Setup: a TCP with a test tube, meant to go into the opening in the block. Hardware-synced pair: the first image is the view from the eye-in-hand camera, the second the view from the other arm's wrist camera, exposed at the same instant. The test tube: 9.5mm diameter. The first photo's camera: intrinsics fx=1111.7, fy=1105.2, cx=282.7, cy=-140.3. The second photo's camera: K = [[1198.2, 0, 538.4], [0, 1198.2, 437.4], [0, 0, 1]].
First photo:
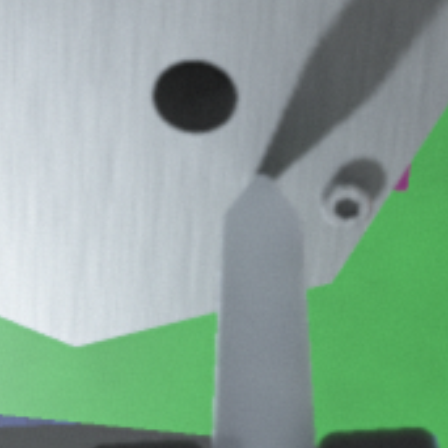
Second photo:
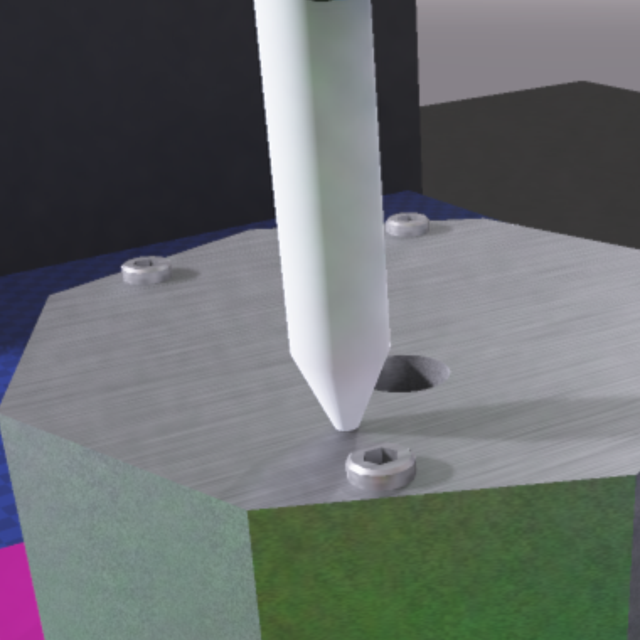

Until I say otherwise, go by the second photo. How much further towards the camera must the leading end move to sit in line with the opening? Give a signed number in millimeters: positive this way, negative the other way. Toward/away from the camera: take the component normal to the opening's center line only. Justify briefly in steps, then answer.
The second photo: leading end at (347, 425), opening at (402, 373)
The first photo: leading end at (261, 181), opening at (195, 97)
Let g be the gap along the axis, d the offset away from the second photo's camera, and s the offset to the right in the second photo
s ≈ -6.1 mm
In the second photo it looks -5.0 mm out along the axis: 0.92 g + 0.4 d + 0.01 s = -5.0
In the first photo it looks 9.9 mm across the axis (right is positive): -0.93 d + 0.36 s = 9.9
Solving: g = 0.3 mm, d = -13.0 mm
Answer: -13.0
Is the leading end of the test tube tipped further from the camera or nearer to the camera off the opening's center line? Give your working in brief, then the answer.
Leading end at (347, 425)
30 mm back along its center line: (323, 126)
If it were straight, that would be at (326, 122)
The difference has a component of 3.8 px nearer to the camera
At about 2.41 px/mm, that's 3.8 / 2.41 = 1.6 mm
Its rear end leans asin(1.6 / 30) = 3° that way, so its leading end points further from the camera
Answer: Further
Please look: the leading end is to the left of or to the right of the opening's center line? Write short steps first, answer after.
Leading end at (347, 425), opening at (402, 373)
Gap along the axis ≈ 0.2 mm
Pushed straight in, it lands at (347, 427)
Its miss has a component of 58.5 px to the left
Scale that way ≈ 9.57 px/mm
Offset = 58.5 / 9.57 = 6.1 mm
Answer: Left
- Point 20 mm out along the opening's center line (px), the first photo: (177, 198)
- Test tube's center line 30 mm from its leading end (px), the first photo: (263, 372)
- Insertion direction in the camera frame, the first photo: [0.02, -0.33, 0.94]
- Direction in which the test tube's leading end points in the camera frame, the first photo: [-0.02, -0.36, 0.93]
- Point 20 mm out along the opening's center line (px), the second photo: (395, 194)
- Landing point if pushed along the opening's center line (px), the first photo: (261, 180)
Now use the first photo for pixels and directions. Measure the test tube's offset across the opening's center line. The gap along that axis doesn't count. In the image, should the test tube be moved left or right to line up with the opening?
Left
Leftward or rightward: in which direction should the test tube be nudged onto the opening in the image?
Leftward
